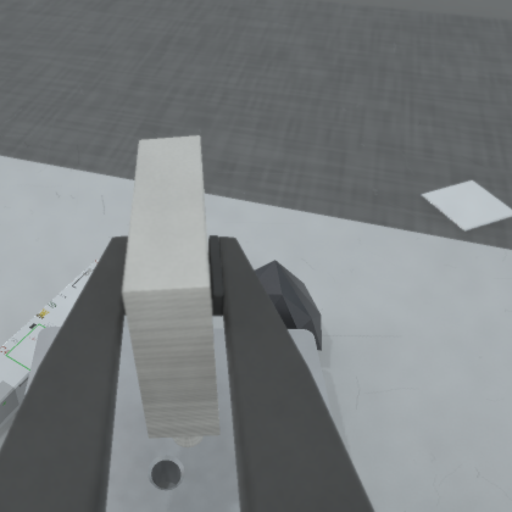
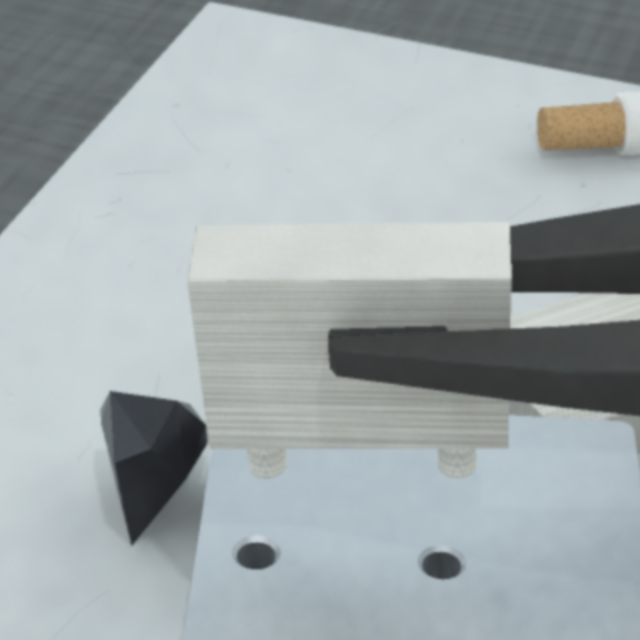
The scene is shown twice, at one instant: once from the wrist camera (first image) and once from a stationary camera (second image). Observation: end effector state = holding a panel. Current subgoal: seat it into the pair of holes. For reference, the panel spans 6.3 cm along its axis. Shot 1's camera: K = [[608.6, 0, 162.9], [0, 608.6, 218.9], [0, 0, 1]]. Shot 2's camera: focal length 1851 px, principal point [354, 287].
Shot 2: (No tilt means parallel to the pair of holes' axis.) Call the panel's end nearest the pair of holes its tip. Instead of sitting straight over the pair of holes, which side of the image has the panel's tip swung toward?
Right
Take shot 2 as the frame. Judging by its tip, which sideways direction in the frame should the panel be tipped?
Left
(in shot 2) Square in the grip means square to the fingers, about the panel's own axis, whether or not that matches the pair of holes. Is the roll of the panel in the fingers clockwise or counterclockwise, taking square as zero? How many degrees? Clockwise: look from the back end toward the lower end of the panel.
0°
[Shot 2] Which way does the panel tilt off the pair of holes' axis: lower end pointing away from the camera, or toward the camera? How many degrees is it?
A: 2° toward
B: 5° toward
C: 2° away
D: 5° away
D
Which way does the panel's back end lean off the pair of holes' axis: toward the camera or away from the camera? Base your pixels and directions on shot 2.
Toward
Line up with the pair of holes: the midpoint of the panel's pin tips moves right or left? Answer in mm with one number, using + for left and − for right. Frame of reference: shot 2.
+2
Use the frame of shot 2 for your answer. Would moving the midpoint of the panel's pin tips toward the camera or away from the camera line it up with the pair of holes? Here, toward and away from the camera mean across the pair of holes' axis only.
Toward
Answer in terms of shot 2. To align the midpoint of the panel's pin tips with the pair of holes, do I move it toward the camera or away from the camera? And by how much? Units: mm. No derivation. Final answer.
Toward, 6 mm
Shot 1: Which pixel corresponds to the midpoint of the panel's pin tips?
[187, 373]
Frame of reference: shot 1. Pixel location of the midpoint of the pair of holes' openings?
[166, 410]
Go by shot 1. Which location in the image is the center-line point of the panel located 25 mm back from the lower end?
[180, 313]
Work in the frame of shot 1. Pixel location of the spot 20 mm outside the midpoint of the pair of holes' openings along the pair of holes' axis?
[166, 372]
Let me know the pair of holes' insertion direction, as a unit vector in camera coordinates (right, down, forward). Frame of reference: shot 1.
[0.01, 0.77, 0.64]
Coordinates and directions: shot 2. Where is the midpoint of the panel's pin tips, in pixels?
[362, 466]
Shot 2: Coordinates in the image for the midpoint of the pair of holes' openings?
[349, 557]
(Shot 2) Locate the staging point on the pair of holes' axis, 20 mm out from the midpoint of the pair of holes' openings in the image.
[352, 491]
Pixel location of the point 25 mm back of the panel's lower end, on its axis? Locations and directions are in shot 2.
[357, 385]
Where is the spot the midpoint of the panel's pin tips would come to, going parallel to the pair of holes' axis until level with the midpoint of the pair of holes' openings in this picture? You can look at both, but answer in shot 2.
[358, 538]
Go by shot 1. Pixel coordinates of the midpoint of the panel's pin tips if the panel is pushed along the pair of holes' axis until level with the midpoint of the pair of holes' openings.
[185, 415]
